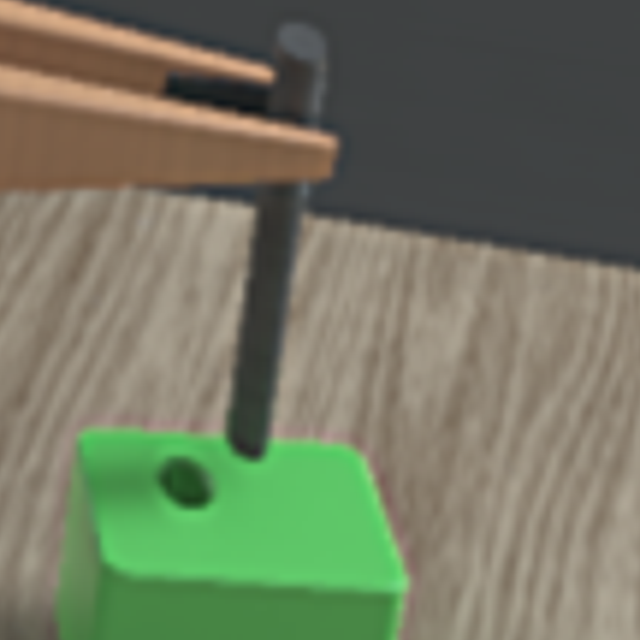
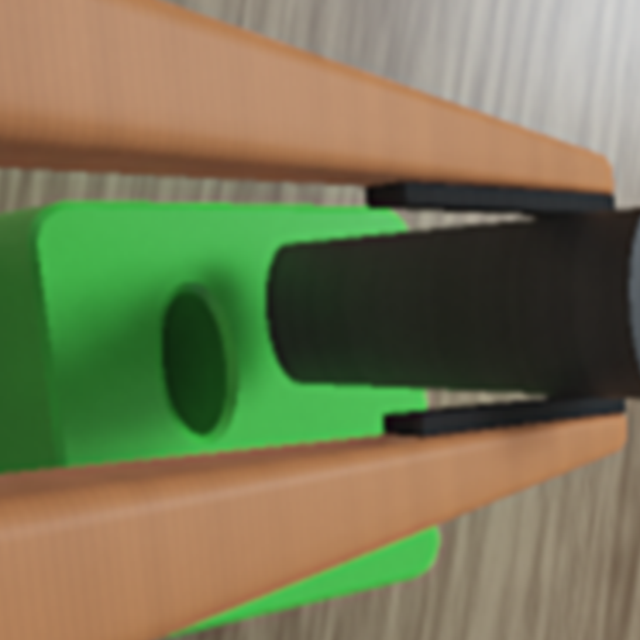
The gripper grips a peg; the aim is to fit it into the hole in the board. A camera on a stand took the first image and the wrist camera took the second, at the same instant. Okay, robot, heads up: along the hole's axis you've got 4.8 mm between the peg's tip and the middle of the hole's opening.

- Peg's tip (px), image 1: (246, 438)
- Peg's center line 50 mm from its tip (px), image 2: (618, 305)
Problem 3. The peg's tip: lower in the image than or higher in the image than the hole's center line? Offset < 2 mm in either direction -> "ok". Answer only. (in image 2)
Higher
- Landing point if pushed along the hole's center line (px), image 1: (242, 471)
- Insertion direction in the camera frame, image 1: [-0.12, 0.91, 0.40]
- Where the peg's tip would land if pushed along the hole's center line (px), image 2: (271, 314)
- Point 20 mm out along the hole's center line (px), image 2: (298, 366)
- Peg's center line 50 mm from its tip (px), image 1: (297, 77)
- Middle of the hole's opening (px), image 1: (186, 482)
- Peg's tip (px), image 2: (294, 314)
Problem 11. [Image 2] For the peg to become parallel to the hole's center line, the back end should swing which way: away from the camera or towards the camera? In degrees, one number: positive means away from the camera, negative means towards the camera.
0
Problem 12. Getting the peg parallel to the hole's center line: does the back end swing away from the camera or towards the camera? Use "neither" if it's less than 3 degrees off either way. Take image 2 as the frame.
neither
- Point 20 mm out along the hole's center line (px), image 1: (205, 341)
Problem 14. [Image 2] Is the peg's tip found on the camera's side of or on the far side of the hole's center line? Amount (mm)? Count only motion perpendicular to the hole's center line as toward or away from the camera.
Far side, 8 mm
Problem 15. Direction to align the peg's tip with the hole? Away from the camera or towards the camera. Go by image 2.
Towards
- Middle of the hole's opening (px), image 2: (198, 363)
